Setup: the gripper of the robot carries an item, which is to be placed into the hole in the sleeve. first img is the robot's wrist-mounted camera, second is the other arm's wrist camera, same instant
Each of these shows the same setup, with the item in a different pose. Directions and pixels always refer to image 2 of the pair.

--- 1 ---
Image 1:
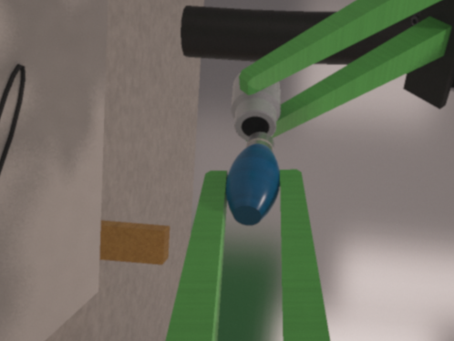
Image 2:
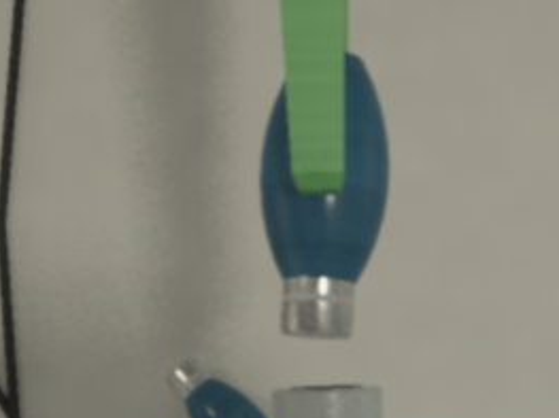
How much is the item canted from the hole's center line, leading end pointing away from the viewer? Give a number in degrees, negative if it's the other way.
-5.6

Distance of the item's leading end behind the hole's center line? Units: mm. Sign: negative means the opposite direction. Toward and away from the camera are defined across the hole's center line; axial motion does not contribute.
-1.9

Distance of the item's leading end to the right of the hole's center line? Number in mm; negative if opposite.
-1.1

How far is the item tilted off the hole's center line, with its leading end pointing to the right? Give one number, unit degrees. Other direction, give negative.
-5.2

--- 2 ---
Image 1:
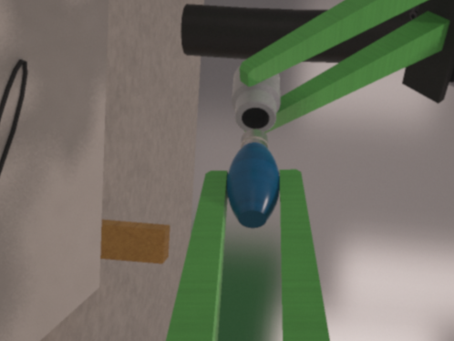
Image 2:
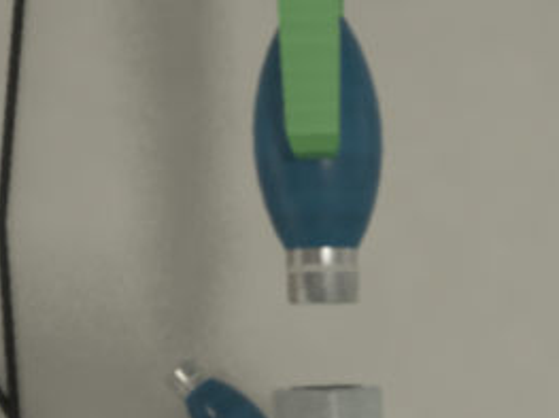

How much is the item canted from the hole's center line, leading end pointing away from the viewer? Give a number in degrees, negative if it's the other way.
0.0

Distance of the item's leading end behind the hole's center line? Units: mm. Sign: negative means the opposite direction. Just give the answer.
0.0

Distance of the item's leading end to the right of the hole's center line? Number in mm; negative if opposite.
0.0

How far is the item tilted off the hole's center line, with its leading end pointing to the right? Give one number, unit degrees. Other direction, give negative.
0.0

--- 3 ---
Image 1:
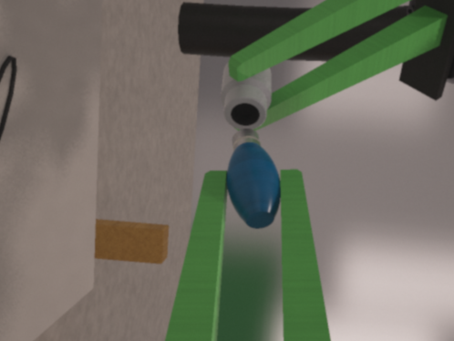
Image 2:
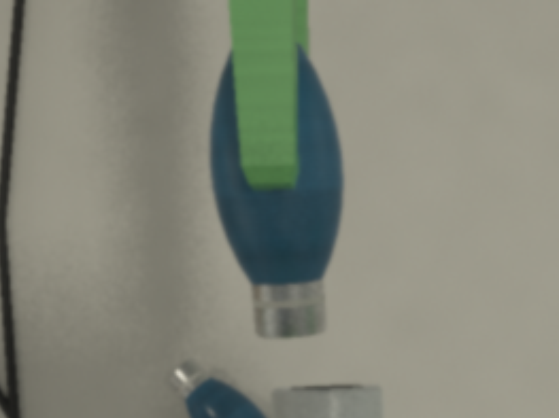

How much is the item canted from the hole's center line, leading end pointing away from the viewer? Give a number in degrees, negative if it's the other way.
8.7

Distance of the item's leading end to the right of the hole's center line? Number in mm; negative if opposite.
-4.2

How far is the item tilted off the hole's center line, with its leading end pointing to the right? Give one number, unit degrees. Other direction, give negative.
2.7
